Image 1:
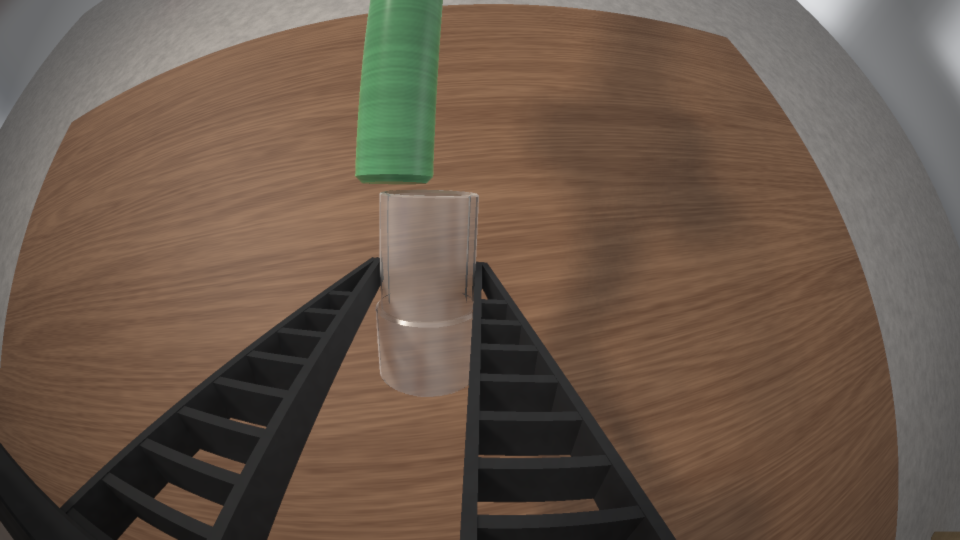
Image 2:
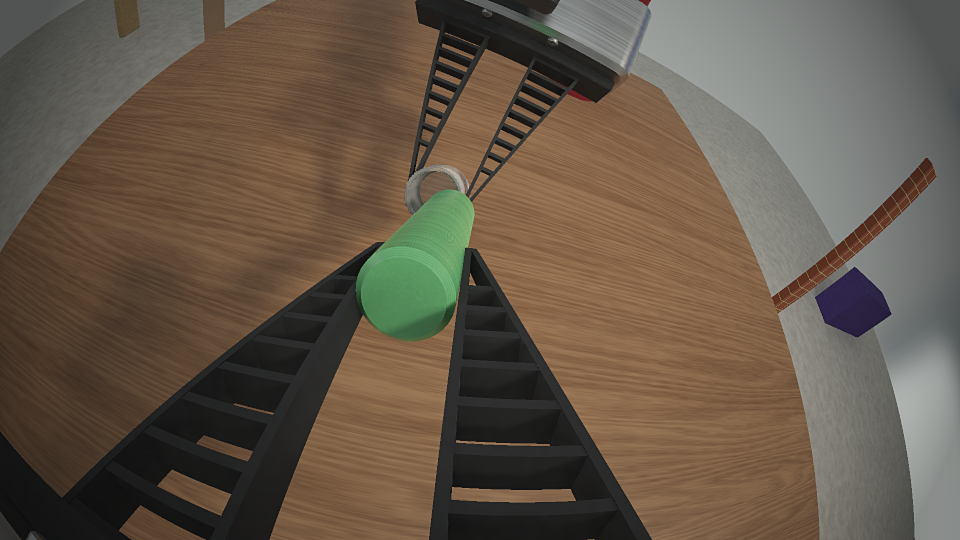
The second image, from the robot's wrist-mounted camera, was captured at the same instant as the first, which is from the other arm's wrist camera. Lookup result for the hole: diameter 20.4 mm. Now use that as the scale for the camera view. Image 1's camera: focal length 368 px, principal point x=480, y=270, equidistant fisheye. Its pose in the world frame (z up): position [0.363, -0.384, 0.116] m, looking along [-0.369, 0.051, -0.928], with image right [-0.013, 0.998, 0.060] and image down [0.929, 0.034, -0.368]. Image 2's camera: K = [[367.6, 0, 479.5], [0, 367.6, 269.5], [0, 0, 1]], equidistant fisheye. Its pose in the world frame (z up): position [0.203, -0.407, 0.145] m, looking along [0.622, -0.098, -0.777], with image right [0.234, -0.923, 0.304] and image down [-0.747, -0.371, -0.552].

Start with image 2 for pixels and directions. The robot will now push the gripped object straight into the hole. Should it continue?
No. Tilt the gripped object's back end 4.5 deg up in the image, pivoting on its tip. Move the gripped object 7.3 mm left and 7.2 mm up in the image. Then guide it straight in.
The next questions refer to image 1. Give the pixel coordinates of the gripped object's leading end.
x=394, y=183
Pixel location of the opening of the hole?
x=429, y=192
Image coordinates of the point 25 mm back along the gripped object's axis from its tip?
x=398, y=88
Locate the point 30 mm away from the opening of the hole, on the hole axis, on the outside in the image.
x=434, y=71
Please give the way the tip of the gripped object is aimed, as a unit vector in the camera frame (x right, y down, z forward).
[-0.04, 0.98, 0.19]
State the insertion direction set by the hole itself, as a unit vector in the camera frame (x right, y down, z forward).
[-0.05, 0.96, 0.27]
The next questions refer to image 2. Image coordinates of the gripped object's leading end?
x=450, y=213
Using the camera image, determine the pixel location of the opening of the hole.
x=432, y=195
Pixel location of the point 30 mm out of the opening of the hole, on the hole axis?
x=421, y=201
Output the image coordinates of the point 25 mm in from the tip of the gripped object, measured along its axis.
x=442, y=226
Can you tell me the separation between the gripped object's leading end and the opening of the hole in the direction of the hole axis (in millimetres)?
2.0
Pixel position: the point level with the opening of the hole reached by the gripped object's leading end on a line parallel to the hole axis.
x=450, y=212
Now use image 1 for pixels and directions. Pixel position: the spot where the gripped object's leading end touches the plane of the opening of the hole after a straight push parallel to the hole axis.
x=393, y=190
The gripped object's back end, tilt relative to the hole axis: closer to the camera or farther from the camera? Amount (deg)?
4.7 deg farther
